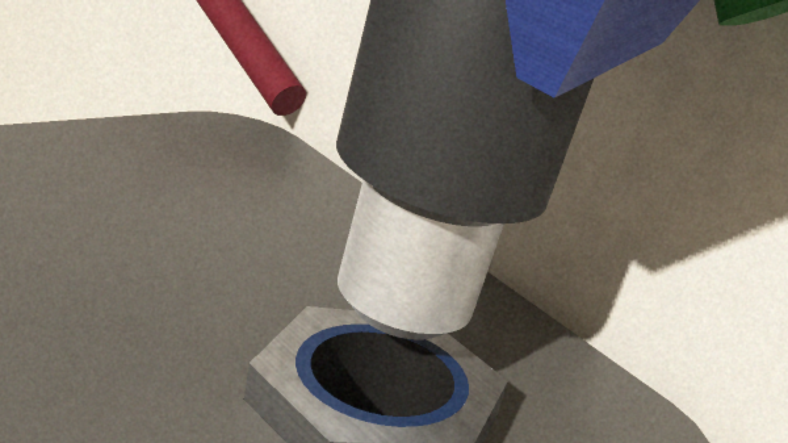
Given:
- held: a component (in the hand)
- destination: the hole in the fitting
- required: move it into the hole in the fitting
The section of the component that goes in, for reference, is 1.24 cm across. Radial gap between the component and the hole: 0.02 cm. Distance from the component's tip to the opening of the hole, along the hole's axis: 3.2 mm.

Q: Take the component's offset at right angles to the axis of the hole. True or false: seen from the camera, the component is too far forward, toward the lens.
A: False

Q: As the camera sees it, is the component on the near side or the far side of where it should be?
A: the far side

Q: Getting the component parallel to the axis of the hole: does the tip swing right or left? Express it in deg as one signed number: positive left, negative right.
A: -3

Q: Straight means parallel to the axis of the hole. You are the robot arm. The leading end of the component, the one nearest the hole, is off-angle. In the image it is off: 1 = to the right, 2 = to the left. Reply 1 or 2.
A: 2

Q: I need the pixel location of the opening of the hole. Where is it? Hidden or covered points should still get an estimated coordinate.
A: (383, 372)

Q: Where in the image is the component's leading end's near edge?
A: (394, 336)

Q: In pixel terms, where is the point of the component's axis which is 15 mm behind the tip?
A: (446, 159)

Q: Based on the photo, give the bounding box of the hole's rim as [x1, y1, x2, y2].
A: [310, 332, 454, 417]

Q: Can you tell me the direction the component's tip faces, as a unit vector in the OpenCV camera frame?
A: [-0.28, 0.82, 0.51]

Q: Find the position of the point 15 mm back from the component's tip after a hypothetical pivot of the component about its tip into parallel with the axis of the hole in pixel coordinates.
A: (435, 157)

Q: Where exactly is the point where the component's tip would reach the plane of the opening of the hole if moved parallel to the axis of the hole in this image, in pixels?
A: (393, 342)

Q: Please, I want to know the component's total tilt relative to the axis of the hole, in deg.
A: 4
